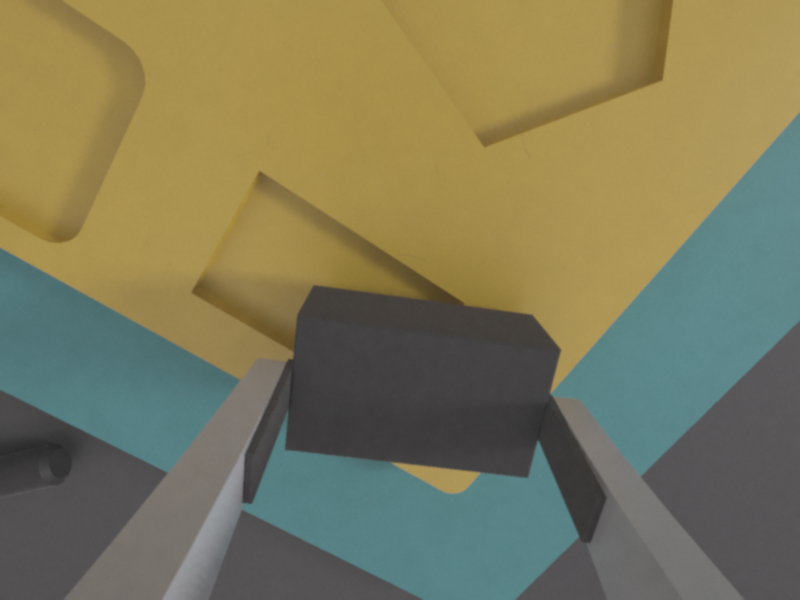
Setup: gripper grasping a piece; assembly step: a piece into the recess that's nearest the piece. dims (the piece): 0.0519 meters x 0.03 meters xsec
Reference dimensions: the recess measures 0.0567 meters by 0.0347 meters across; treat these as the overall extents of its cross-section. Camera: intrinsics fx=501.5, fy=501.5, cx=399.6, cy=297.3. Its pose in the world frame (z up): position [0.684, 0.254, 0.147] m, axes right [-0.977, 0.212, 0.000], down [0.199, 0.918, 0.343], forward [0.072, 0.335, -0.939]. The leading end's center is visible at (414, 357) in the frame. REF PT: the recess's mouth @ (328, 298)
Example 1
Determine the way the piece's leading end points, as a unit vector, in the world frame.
[0.03, 0.05, -1.00]

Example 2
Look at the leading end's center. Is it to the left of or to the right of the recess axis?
right

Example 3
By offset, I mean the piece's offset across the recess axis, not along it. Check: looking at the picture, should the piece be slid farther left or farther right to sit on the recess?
Farther left

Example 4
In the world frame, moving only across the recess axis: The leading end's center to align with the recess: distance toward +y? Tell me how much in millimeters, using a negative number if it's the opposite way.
-17.8

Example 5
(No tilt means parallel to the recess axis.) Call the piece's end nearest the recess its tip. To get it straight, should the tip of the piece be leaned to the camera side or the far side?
Lean it 3° to the camera side.

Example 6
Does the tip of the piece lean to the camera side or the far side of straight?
It leans to the far side, by 3°.

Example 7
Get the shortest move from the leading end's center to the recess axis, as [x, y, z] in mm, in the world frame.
[17.6, -17.8, 0.0]

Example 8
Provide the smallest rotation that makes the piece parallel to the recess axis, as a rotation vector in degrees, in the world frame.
[-3, 2, 0]

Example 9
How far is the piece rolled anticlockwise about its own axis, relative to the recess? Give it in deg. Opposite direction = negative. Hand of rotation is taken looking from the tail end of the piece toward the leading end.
+25

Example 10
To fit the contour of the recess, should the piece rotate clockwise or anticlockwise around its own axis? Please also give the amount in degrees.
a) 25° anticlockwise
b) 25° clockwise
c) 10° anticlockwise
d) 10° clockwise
b

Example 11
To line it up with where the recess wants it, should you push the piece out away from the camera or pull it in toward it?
Pull in

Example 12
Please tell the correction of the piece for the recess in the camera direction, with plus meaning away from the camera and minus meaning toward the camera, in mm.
-10.6 mm

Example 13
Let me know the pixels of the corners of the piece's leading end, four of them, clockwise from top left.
(315, 286), (529, 315), (504, 421), (304, 397)

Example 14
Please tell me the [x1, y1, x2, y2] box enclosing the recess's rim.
[190, 170, 464, 405]

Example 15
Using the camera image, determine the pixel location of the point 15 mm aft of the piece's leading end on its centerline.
(417, 385)

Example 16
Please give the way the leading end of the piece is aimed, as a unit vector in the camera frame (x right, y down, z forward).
[-0.02, -0.29, 0.96]

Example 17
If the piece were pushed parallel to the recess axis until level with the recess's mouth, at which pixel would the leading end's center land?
(413, 349)
